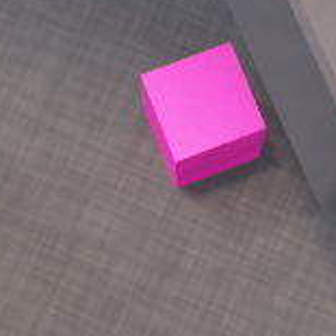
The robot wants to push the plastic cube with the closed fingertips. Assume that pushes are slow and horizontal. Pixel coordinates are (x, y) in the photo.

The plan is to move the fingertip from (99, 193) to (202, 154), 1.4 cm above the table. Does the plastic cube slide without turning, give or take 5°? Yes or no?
No
